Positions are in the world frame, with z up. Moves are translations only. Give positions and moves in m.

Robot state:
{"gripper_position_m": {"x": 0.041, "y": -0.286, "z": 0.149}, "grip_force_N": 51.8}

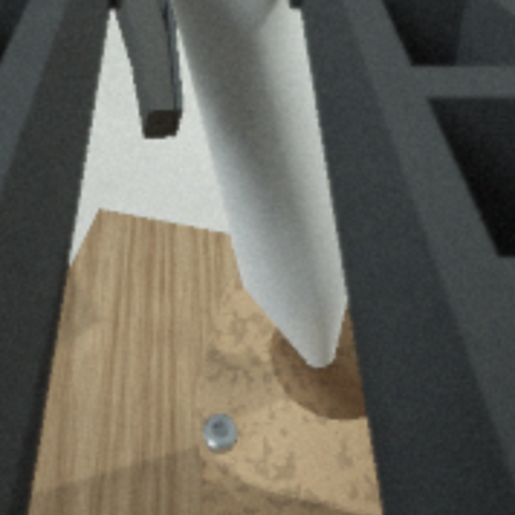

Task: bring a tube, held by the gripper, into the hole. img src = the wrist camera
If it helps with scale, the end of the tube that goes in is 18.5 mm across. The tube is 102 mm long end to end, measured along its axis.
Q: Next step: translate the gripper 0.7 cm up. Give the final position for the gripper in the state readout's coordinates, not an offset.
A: {"x": 0.041, "y": -0.286, "z": 0.156}
